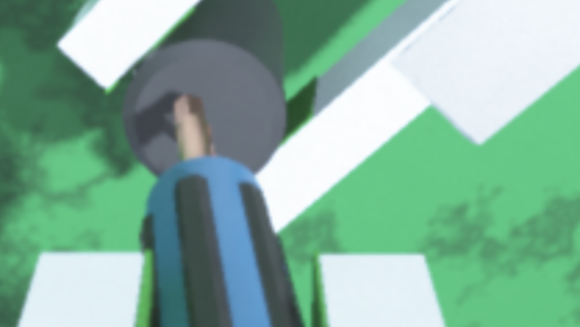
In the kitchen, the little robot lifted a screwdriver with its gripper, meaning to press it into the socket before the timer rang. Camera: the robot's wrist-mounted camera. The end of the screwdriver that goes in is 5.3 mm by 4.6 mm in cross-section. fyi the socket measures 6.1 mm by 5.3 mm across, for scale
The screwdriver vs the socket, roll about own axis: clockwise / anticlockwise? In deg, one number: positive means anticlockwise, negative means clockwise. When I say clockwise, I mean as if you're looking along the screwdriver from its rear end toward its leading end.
23
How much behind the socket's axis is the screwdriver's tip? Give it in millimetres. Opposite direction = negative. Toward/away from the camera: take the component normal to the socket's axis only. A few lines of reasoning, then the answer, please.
Leading end at (189, 107), socket at (178, 125)
Gap along the axis ≈ 6.4 mm
Pushed straight in, it lands at (191, 94)
Its miss has a component of 33.2 px toward the viewer
Scale that way ≈ 5.53 px/mm
Offset = 33.2 / 5.53 = 6.0 mm
=> -6.0
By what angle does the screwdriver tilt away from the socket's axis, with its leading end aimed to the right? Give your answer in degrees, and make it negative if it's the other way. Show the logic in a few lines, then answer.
Leading end at (189, 107)
50 mm back along its center line: (212, 251)
If it were straight, that would be at (164, 241)
The difference has a component of 49.6 px to the right
At about 7.91 px/mm, that's 49.6 / 7.91 = 6.3 mm
Its rear end leans asin(6.3 / 50) = 7° that way, so its leading end points to the left
=> -7
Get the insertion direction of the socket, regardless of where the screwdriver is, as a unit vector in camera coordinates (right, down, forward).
[0.04, -0.35, 0.93]
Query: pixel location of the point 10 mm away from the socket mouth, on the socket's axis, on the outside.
(174, 147)
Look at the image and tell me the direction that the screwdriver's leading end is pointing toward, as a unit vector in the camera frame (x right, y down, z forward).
[-0.08, -0.38, 0.92]
